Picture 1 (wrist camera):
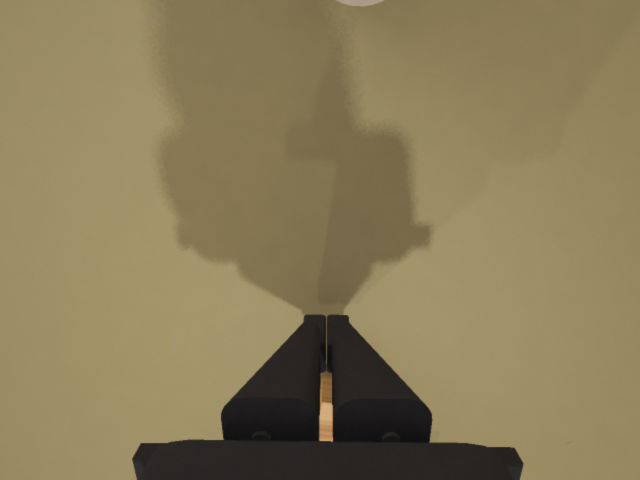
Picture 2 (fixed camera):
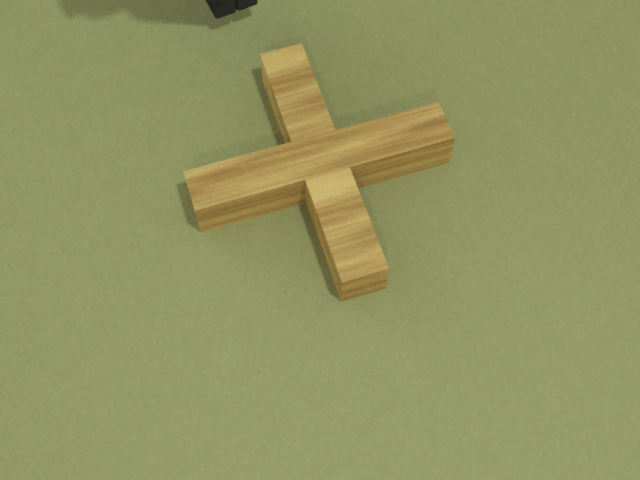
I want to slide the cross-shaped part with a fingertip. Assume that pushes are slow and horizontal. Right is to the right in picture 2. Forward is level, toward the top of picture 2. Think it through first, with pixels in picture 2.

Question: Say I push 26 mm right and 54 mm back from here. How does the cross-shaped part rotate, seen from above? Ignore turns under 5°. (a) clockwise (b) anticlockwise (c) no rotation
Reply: Center of mass: [320, 166]
Path: [231, 1] to [287, 102]
The line of the push goes through the center of mass.
That leaves almost no lever to turn it.
Answer: c
